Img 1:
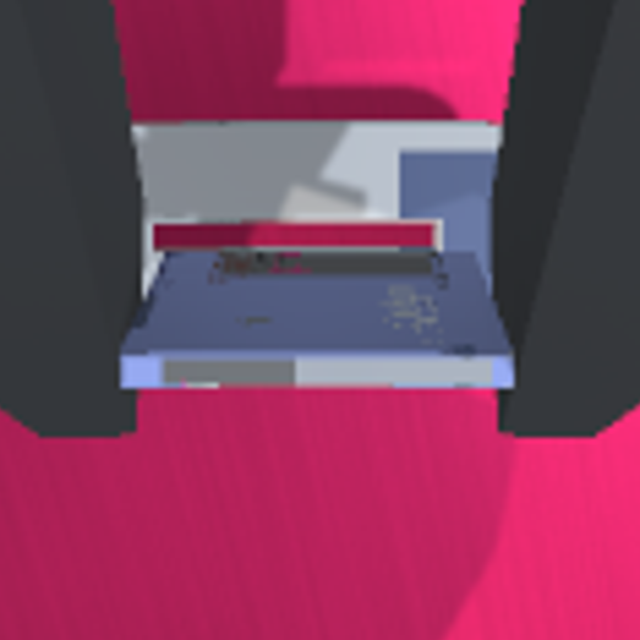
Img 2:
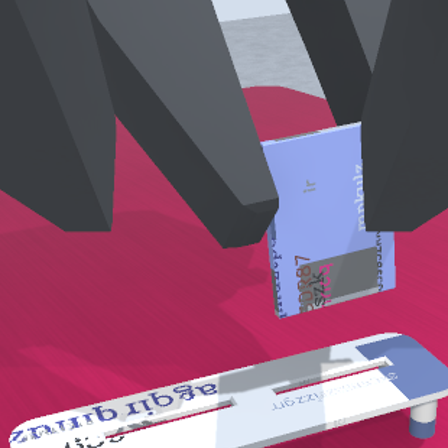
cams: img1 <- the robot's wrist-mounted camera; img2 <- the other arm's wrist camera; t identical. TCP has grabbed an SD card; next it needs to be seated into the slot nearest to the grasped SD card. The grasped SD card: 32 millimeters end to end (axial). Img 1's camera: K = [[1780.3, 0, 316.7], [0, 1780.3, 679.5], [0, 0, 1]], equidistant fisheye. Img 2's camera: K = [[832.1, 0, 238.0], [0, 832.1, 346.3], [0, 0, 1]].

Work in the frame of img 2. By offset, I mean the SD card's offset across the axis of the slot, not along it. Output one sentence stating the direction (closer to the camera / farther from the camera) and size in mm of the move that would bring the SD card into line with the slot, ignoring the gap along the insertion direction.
Move it 2 mm closer to the camera.

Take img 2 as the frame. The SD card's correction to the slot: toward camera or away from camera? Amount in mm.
Toward camera, 2 mm.

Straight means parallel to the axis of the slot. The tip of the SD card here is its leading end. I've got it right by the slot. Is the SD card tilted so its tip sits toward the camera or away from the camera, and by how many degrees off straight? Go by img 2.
Tip toward the camera, 3°

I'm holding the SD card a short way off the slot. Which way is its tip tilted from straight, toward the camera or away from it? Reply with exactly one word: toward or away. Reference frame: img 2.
toward

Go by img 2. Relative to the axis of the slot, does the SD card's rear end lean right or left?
Left

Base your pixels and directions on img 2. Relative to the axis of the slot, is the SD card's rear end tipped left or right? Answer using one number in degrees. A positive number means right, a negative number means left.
-4

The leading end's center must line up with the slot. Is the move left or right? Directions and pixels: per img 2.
Left

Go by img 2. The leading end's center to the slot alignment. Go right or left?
Left

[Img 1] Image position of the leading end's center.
(319,263)

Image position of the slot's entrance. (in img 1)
(294,237)

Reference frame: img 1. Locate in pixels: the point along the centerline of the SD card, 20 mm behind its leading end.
(317,324)

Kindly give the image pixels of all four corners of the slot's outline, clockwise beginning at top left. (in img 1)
(152,226), (436,223), (436,250), (153,253)

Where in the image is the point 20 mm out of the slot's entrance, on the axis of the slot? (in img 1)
(299,306)

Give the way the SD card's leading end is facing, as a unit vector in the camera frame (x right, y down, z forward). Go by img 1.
[0.01, -0.43, 0.91]

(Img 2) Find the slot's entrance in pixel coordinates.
(332,375)

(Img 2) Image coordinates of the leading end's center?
(336,301)

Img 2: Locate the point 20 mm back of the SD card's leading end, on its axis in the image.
(329,198)

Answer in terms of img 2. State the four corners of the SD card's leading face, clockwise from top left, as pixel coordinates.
(275,315), (389,284), (395,288), (279,319)

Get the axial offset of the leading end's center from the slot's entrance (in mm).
15

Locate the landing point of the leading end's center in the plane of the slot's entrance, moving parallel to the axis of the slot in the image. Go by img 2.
(335,368)

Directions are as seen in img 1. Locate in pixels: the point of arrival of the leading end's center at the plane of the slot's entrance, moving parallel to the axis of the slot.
(314,216)

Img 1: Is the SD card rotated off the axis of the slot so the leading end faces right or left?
Right

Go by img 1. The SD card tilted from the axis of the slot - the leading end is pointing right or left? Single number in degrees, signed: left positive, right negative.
-2
